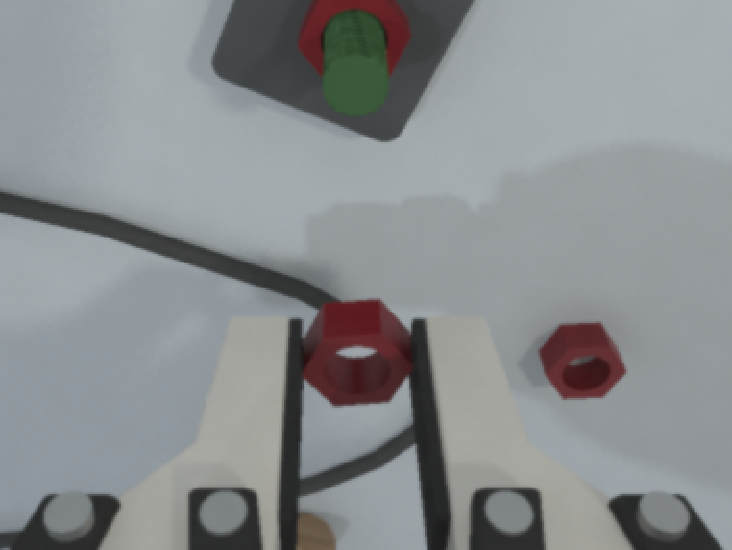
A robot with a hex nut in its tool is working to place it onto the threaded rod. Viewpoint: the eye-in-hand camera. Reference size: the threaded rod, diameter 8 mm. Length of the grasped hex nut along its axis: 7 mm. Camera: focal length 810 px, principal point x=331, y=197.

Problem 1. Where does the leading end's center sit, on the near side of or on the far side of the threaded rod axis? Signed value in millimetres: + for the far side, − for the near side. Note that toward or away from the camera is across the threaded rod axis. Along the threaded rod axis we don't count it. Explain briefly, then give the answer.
Leading end at x=355, y=334, threaded rod at x=355, y=87
Gap along the axis ≈ 1.7 mm
Pushed straight on, it lands at x=355, y=326
Its miss has a component of 236.4 px to the far side
Scale that way ≈ 6.58 px/mm
Offset = 236.4 / 6.58 = 35.9 mm
=> 35.9
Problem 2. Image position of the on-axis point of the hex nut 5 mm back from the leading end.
x=356, y=361
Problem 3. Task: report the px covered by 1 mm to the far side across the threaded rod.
8.0
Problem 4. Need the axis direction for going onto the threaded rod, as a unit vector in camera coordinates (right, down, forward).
[0.01, -0.54, 0.84]
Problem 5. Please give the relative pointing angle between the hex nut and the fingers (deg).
0
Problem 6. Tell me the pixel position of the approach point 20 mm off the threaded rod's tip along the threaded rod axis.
x=359, y=177
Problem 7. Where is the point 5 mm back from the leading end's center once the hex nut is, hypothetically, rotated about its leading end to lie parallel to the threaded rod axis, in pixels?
x=356, y=360
